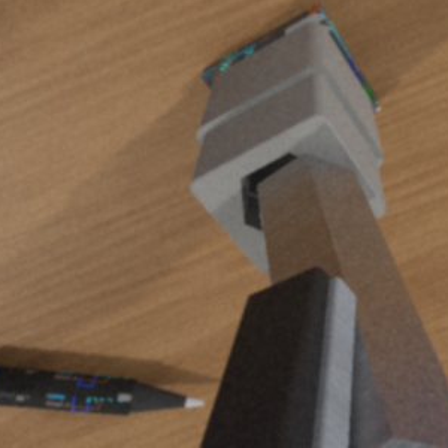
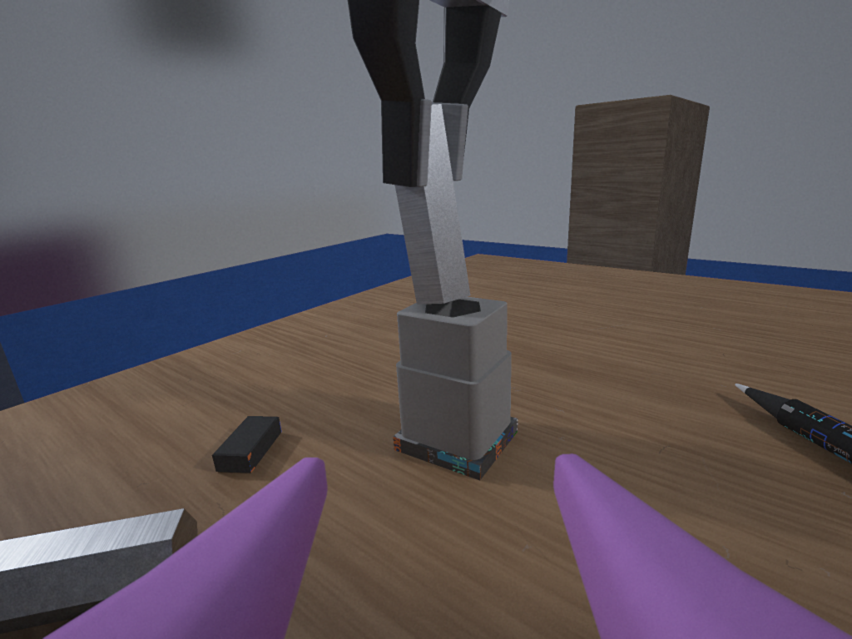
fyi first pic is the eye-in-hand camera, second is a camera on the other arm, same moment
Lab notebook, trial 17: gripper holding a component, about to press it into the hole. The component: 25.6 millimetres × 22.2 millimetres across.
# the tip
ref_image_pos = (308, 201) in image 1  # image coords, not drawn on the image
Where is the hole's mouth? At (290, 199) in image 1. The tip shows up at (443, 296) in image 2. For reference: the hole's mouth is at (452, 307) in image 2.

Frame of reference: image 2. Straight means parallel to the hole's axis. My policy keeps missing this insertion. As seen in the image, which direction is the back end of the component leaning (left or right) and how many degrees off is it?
Left, 7 degrees

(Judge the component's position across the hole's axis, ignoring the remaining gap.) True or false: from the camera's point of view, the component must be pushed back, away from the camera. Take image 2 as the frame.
False

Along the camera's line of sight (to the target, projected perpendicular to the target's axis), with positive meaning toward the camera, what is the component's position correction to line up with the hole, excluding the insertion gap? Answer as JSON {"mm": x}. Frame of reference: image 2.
{"mm": 3}

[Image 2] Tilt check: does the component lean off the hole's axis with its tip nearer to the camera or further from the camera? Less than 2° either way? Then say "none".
nearer

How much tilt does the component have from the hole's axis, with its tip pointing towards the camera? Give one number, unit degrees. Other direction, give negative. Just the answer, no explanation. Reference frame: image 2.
5
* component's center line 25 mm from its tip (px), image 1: (327, 269)
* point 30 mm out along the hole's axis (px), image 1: (288, 291)
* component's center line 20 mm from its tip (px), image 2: (435, 249)
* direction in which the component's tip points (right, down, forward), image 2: [0.17, 0.95, 0.25]
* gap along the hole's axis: 4 mm
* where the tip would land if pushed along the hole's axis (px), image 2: (443, 305)
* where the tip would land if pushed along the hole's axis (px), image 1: (308, 191)
